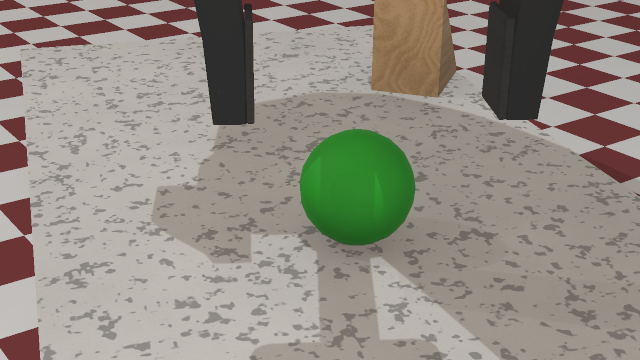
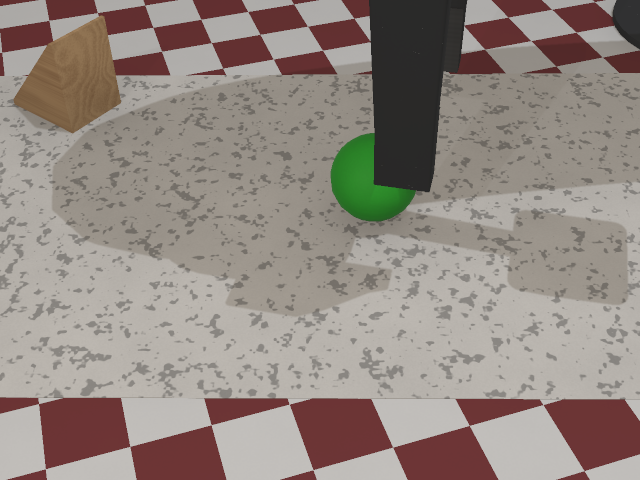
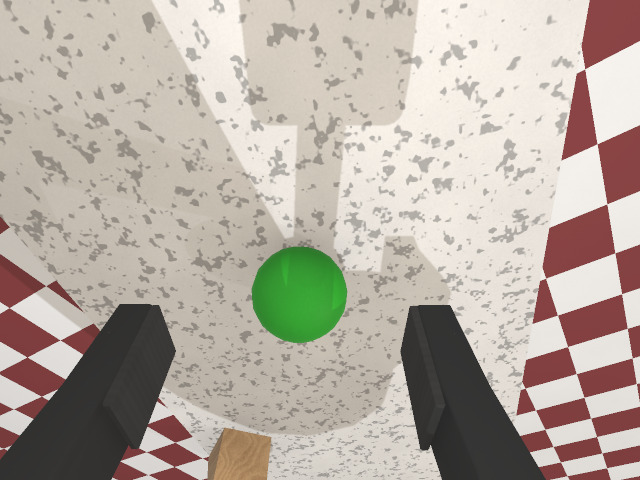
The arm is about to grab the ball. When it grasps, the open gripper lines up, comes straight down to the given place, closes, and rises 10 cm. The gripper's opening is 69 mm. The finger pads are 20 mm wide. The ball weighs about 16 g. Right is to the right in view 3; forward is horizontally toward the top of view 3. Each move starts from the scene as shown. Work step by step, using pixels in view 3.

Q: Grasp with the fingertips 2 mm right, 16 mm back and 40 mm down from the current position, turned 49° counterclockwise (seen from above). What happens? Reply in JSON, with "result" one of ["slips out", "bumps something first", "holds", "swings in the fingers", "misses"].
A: Open fingertips: [252, 319] and [360, 222]
Their height above the table: 10 mm
Way in: clear.
The fingers overlap it by 27 mm from their tips.
Width at the pads: 36 mm
Once gripped, the pads press on it head-on.
Weight: about 16 g
Center of mass: [299, 293], 1 mm horizontally from the middle of where it's gripped
The pads can hold that.
Answer: {"result": "holds"}

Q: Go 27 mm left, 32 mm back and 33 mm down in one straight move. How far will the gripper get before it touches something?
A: Path of the gripper's tip: [286, 328] to [231, 317]
Height above the table: 51 mm to 18 mm
After 36 mm, a finger hits the ball at [338, 311].
Answer: About 36 mm
